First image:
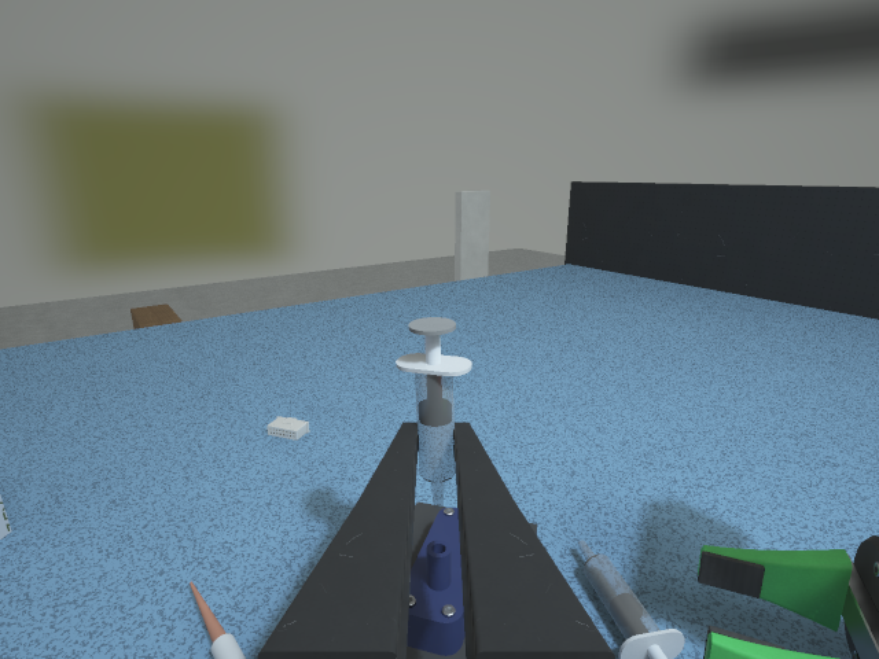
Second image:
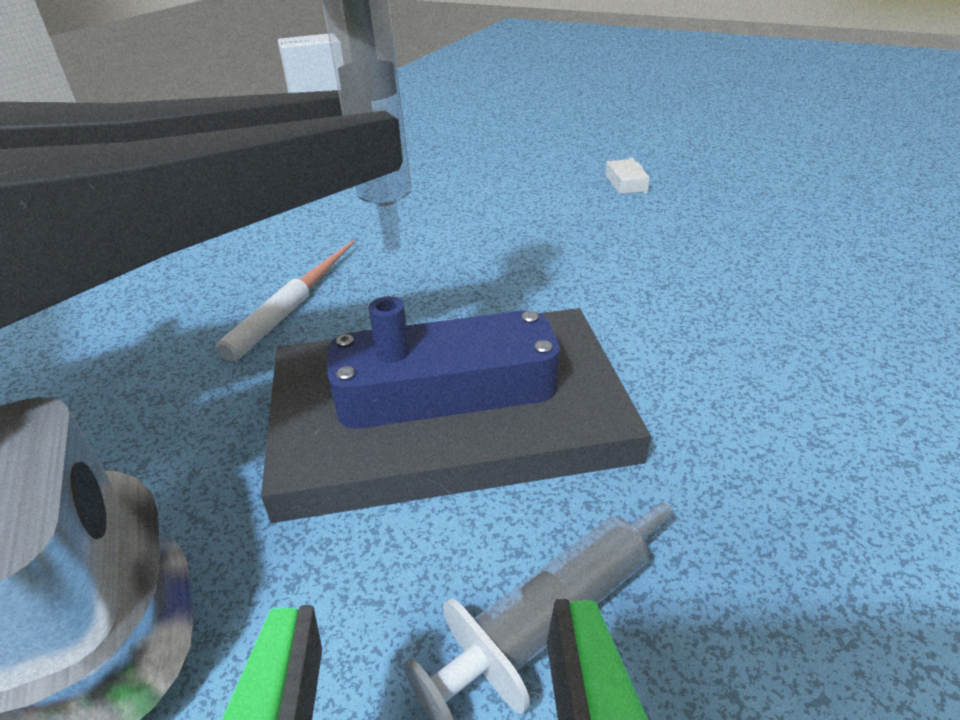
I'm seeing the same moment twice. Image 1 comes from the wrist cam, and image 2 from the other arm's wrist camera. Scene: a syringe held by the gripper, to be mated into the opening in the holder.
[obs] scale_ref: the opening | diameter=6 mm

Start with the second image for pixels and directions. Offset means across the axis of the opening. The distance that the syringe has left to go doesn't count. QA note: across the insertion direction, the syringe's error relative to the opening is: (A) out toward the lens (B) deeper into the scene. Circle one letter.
B
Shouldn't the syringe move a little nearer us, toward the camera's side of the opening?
Yes
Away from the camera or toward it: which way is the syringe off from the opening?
away
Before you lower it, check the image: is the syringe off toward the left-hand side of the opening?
No
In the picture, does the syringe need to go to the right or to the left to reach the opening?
It needs to go to the left.
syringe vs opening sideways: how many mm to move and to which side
4 mm, left
